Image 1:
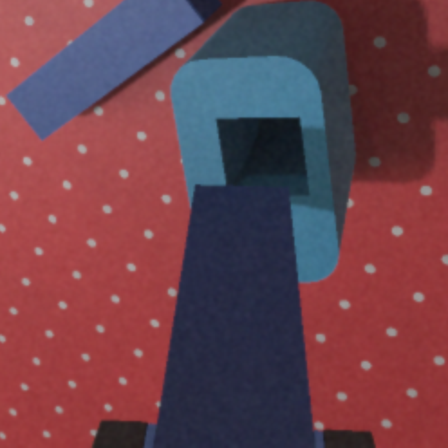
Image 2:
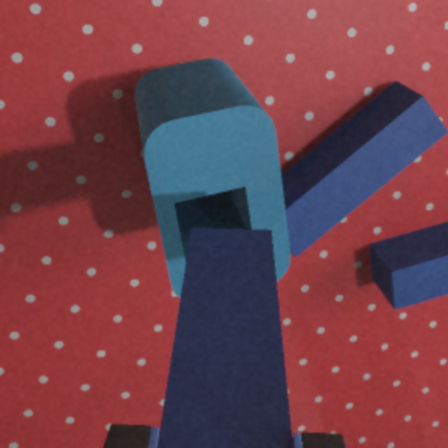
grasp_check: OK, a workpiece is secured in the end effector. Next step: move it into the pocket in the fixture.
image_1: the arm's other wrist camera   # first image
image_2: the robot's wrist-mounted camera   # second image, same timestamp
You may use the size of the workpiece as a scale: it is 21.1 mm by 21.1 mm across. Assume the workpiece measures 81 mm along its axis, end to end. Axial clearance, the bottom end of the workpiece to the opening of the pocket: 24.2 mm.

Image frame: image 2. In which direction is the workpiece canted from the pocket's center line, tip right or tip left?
right
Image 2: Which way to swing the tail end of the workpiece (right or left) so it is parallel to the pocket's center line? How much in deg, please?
13° right
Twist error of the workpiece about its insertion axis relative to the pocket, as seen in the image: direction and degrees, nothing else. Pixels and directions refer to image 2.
clockwise 9°
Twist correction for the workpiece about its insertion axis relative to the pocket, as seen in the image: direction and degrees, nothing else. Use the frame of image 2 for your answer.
counterclockwise 9°
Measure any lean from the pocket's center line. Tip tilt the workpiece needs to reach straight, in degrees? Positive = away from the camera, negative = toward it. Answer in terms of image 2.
-4°
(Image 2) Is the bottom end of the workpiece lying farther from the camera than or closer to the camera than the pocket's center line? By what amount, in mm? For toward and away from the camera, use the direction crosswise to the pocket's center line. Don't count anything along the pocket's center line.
4 mm closer
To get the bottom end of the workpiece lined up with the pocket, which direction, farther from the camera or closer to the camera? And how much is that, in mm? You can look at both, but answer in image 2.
4 mm farther
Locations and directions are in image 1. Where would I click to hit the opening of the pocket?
(262,157)
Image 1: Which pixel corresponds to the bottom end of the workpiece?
(241,224)
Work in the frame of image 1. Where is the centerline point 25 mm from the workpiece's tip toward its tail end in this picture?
(239,304)
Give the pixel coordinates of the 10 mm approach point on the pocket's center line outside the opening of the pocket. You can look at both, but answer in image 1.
(253,176)
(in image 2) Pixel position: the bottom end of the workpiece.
(230,261)
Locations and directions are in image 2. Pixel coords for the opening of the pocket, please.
(215,225)
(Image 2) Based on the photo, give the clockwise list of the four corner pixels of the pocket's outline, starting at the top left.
(173,203), (245,186), (254,247), (186,264)
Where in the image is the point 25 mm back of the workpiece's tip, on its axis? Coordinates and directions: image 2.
(229,330)
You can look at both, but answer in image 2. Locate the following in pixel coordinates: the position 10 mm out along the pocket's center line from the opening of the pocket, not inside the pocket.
(221,244)
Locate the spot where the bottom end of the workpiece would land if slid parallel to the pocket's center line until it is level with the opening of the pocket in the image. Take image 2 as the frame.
(214,214)
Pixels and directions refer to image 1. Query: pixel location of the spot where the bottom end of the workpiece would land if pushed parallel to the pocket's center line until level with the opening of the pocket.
(263,171)
